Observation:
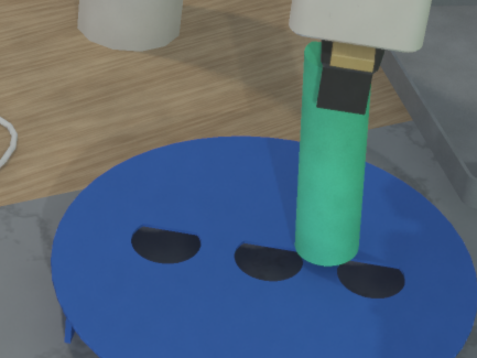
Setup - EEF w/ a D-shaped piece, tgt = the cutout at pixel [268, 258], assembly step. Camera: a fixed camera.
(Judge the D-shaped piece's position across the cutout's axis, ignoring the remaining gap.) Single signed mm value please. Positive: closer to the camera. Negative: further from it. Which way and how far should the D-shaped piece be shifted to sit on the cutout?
9.6
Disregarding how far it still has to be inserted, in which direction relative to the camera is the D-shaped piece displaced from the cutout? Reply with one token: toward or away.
away
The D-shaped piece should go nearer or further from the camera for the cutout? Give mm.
Nearer, 9.6 mm.
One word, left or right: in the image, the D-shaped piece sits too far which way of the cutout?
right
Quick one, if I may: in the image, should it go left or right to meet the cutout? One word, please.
left
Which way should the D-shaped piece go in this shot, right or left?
It should go left.
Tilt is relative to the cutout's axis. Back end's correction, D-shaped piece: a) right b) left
a
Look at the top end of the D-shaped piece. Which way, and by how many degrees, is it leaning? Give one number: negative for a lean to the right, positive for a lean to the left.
+5.2°
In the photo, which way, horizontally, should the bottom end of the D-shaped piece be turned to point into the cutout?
Left
